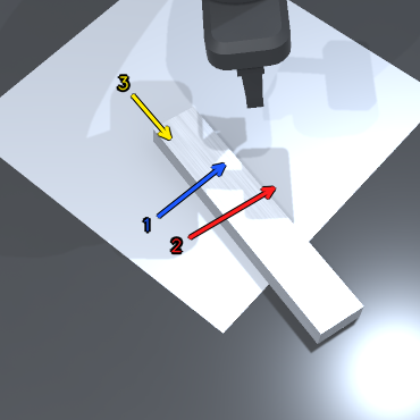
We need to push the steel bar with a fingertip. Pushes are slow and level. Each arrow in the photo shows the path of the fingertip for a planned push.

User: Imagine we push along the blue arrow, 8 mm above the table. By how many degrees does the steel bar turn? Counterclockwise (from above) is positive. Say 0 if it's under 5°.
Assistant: -20
